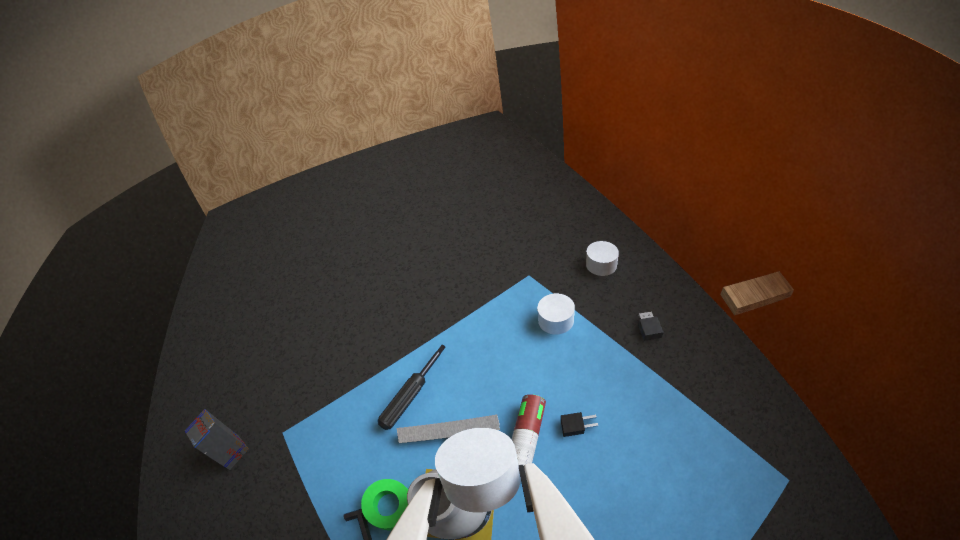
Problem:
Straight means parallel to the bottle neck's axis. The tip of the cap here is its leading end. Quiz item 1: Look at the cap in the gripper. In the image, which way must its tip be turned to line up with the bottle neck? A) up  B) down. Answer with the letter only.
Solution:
A
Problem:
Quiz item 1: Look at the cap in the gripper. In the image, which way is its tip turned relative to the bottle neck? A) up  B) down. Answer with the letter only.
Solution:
B
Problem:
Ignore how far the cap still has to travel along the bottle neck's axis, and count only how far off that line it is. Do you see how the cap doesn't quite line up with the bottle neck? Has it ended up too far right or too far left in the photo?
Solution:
It's ended up too far right.
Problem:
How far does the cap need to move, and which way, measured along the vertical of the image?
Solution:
3 mm toward the bottom
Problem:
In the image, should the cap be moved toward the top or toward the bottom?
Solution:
Bottom
